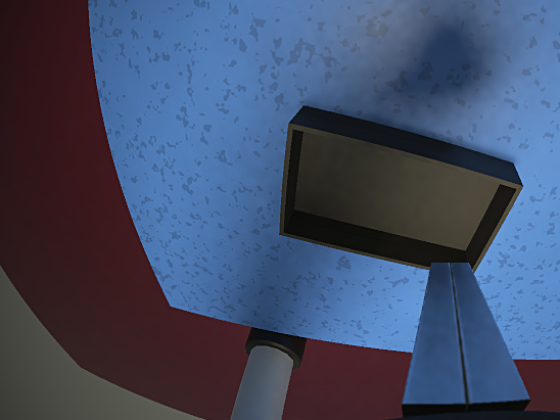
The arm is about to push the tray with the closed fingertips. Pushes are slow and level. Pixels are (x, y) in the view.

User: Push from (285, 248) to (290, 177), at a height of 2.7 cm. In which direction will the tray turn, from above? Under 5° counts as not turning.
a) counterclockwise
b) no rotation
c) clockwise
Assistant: c
